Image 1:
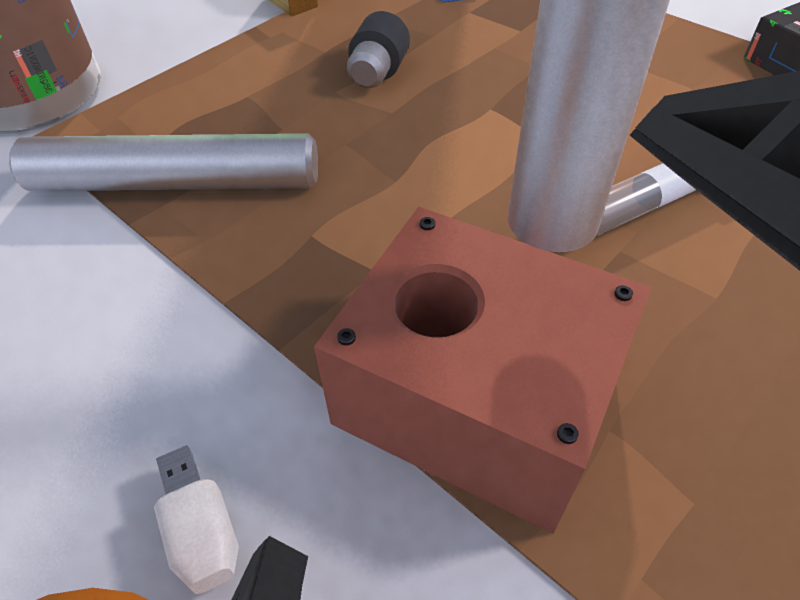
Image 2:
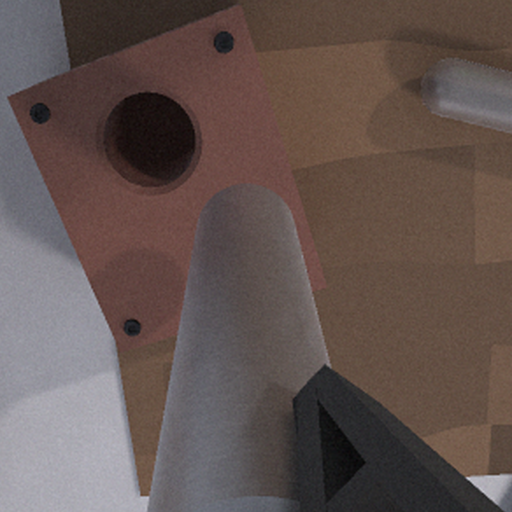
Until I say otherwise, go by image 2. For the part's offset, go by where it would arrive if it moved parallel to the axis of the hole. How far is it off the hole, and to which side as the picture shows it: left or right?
21.3 mm to the right
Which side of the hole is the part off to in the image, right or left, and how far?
Right, 21.3 mm
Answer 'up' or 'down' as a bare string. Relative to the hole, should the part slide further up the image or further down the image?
up
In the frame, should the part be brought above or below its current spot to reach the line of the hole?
Above
